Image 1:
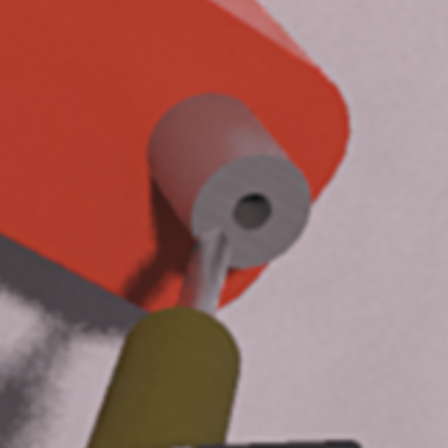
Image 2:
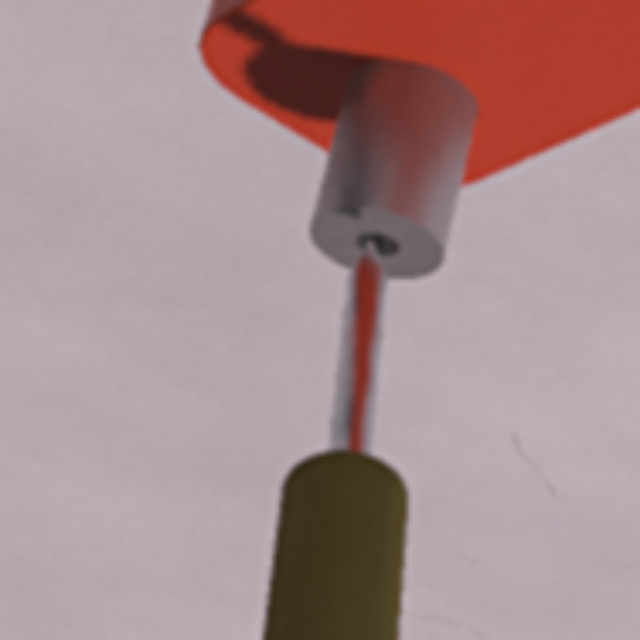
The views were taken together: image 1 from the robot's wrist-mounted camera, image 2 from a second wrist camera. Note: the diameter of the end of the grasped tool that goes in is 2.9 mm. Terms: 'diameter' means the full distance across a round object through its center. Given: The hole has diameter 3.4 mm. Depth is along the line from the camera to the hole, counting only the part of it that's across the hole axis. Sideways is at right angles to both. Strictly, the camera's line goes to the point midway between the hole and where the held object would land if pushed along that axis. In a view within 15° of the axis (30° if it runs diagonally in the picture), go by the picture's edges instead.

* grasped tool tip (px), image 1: (218, 230)
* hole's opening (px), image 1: (252, 211)
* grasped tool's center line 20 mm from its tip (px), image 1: (191, 324)
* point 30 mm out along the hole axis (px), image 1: (386, 391)
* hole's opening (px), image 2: (377, 244)
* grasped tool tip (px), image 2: (370, 244)
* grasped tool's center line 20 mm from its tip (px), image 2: (352, 425)
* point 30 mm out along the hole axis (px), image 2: (288, 611)
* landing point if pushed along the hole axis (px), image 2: (376, 220)
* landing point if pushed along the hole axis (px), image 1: (210, 219)
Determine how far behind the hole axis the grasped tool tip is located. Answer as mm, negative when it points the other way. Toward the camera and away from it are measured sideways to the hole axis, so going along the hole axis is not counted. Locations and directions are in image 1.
-1.8
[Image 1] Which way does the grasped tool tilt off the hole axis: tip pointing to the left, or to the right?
right
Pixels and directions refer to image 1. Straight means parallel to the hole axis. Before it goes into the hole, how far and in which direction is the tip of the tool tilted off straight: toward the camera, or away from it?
18.5° away from the camera
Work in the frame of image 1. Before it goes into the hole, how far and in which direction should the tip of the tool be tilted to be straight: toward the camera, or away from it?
18.5° toward the camera
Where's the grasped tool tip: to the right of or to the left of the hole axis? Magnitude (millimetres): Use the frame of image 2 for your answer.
0.5 mm left
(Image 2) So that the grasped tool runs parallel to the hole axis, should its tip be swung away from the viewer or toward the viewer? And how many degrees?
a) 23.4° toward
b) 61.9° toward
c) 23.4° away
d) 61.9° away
a
